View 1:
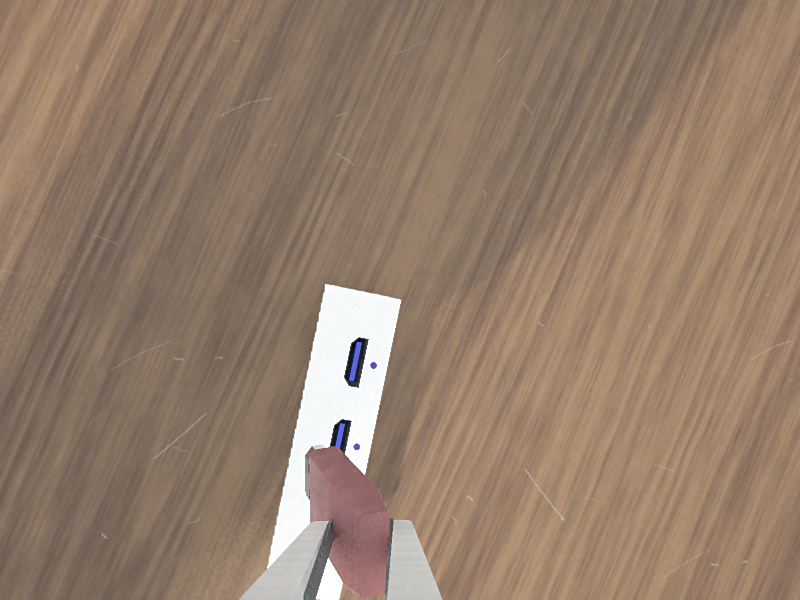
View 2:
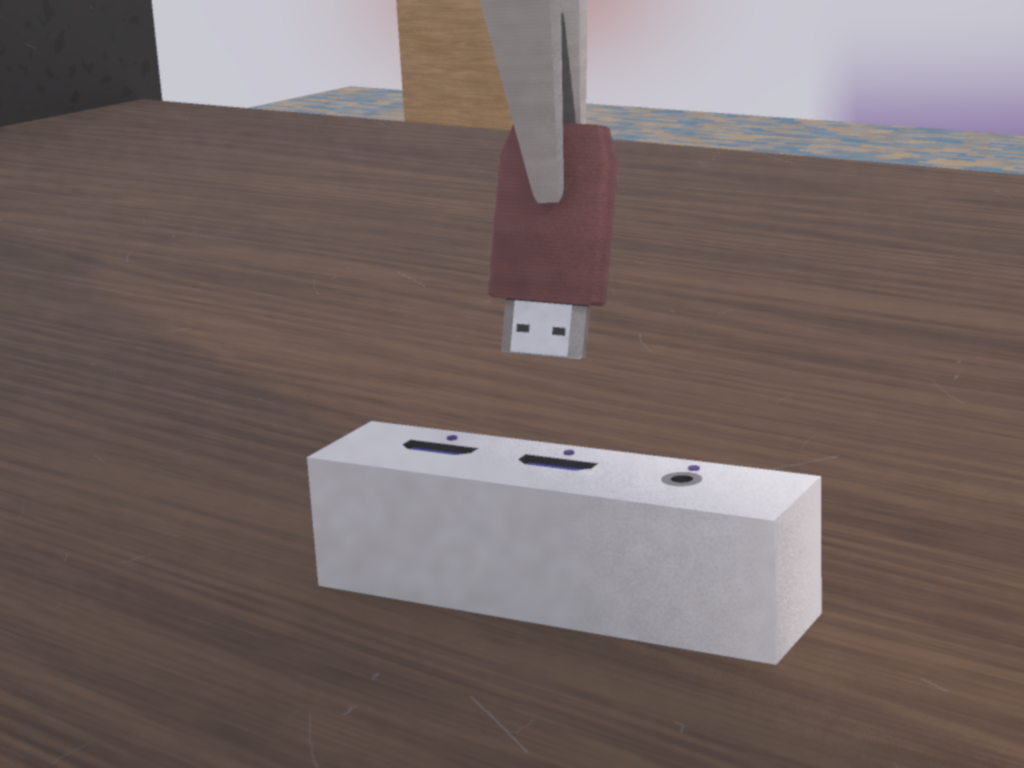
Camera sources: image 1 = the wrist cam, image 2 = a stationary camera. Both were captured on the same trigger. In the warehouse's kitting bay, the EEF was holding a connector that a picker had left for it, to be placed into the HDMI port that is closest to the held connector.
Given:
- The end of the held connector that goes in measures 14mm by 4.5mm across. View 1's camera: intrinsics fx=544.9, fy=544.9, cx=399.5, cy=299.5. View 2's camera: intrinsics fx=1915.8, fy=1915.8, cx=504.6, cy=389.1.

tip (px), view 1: x=313, y=473
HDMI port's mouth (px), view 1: x=338, y=443
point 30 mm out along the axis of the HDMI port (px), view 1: x=342, y=482
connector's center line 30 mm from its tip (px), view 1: x=357, y=531
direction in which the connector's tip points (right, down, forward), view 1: [-0.42, -0.09, 0.90]
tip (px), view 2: x=541, y=355
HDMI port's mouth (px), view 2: x=555, y=463
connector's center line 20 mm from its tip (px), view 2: x=552, y=235
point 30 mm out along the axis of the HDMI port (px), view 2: x=547, y=295
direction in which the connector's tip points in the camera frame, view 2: [-0.09, 1.00, 0.03]
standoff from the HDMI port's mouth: 21.4 mm
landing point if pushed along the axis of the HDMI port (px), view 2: x=547, y=476
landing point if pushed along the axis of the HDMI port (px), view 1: x=314, y=446

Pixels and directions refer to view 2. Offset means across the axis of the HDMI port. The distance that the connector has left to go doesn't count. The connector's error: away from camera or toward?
Toward the camera.

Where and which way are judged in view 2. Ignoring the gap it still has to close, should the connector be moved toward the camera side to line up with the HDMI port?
No

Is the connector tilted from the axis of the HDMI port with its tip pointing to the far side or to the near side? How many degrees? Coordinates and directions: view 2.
near side, 15.5°

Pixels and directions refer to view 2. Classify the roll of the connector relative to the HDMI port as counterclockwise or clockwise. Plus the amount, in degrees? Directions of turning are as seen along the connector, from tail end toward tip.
counterclockwise, 12.7°

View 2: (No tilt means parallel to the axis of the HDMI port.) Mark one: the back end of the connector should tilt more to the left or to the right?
left

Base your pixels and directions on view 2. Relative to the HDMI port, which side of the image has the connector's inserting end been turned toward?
Left

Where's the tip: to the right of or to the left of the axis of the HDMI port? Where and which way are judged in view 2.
left
